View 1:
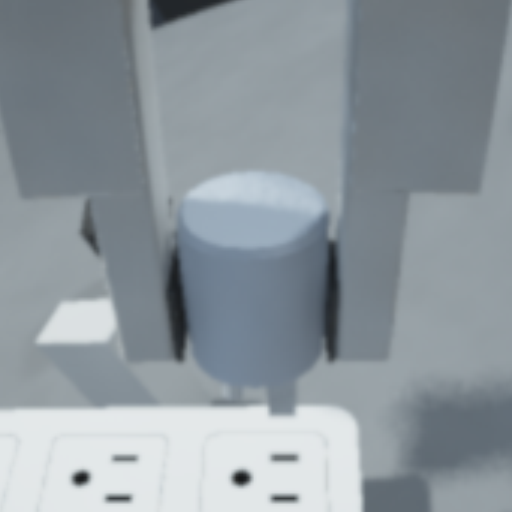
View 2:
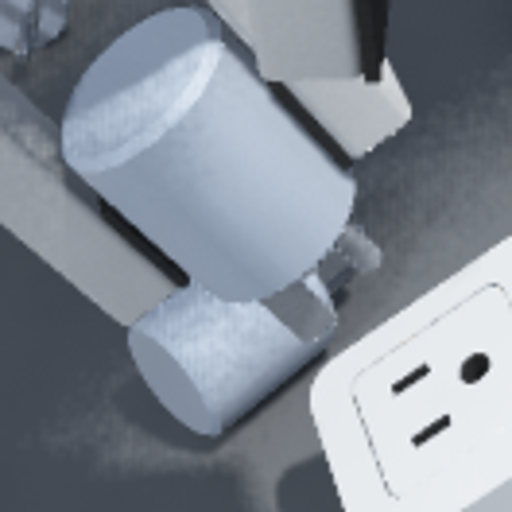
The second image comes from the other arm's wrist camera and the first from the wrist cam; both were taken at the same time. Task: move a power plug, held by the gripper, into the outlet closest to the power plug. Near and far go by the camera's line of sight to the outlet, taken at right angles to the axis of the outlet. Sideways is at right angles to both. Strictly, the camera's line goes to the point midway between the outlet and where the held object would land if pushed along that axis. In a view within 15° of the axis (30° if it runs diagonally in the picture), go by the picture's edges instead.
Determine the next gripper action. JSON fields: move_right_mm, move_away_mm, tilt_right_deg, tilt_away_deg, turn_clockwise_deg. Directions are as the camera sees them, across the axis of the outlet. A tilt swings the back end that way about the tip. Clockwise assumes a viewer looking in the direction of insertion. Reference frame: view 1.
{"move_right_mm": -0.1, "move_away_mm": -0.1, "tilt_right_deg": 0, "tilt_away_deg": 0, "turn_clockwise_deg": 0}
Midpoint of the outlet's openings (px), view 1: (264, 477)
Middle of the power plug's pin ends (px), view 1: (259, 394)
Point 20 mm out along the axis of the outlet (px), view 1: (261, 427)
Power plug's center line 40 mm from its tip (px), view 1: (253, 249)
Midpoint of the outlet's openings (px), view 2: (445, 387)
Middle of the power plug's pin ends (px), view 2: (340, 285)
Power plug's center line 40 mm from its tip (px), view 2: (177, 124)
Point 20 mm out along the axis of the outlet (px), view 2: (380, 323)
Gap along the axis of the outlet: 31.3 mm
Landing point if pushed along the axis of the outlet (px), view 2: (445, 388)
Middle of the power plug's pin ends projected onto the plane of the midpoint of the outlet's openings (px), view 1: (264, 477)
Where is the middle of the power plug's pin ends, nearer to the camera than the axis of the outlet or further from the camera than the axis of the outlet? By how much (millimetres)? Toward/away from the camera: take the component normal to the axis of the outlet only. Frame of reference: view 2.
Nearer, 0.1 mm
